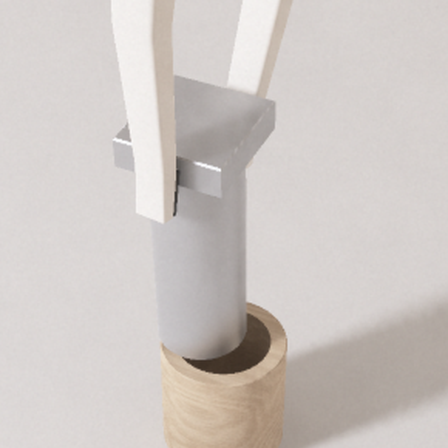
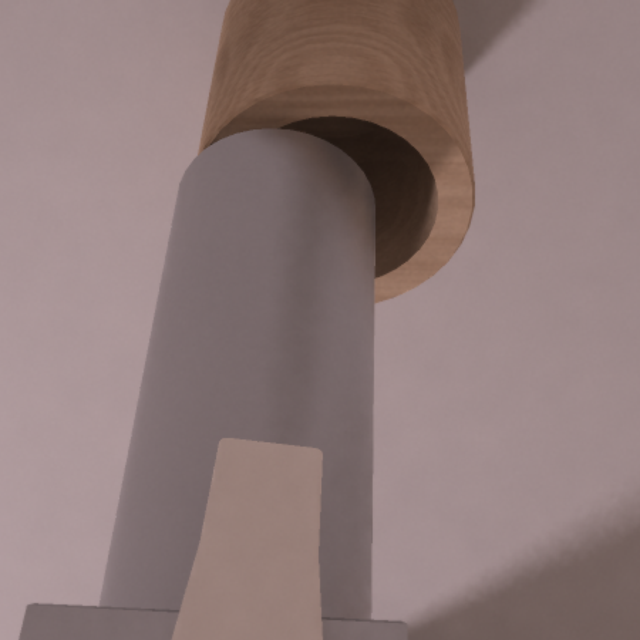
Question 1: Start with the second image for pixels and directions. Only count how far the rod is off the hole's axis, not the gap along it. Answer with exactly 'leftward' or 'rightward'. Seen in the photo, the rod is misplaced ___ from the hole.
leftward

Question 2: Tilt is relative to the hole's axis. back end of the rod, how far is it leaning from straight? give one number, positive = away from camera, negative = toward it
+2°

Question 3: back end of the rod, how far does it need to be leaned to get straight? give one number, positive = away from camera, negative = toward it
-2°

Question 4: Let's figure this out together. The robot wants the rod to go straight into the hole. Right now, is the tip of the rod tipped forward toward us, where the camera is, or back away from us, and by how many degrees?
Forward toward us, 2 degrees.
